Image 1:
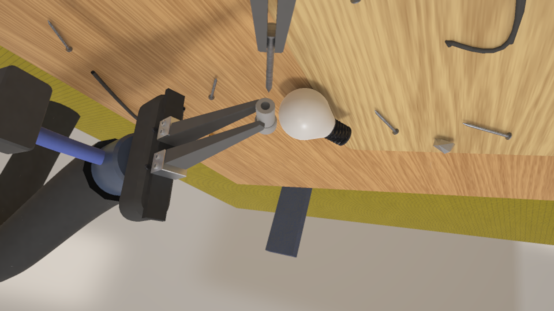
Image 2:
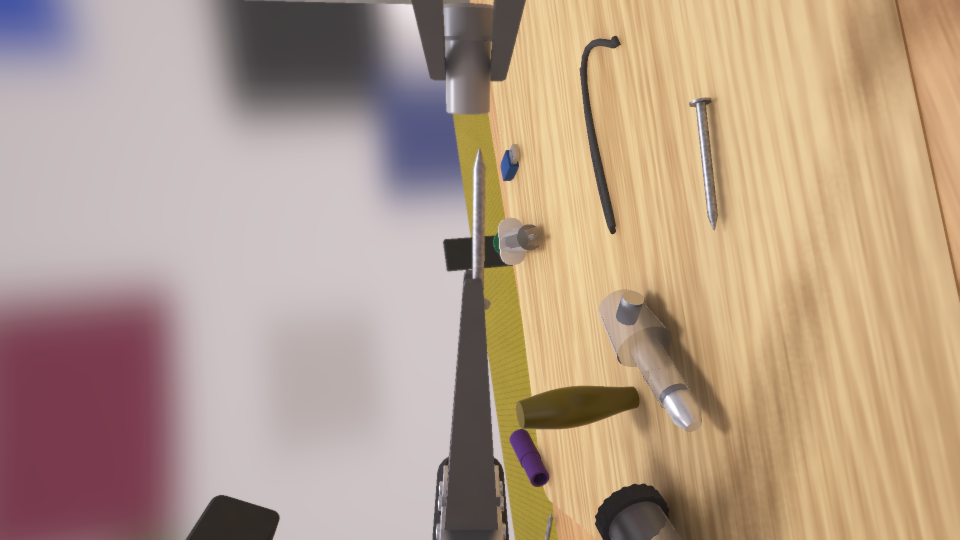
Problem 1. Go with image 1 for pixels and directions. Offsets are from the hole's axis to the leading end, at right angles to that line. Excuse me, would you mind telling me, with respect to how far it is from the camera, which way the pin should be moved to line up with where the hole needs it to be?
Nearer the camera
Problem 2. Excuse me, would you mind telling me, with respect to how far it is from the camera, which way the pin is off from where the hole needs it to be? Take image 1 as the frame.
Too far from the camera
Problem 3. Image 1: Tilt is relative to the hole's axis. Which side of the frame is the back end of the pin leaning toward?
Right
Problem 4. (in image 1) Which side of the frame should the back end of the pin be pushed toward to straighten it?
Left
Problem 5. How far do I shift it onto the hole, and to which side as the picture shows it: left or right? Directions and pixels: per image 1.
2.2 mm to the left
